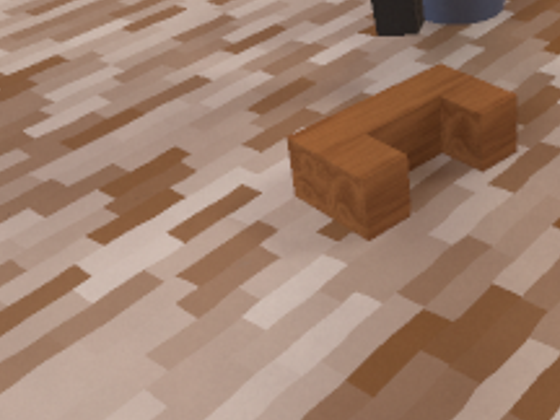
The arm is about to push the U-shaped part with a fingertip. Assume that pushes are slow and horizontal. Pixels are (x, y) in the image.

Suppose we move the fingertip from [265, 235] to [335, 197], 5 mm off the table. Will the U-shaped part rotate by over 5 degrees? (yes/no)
no
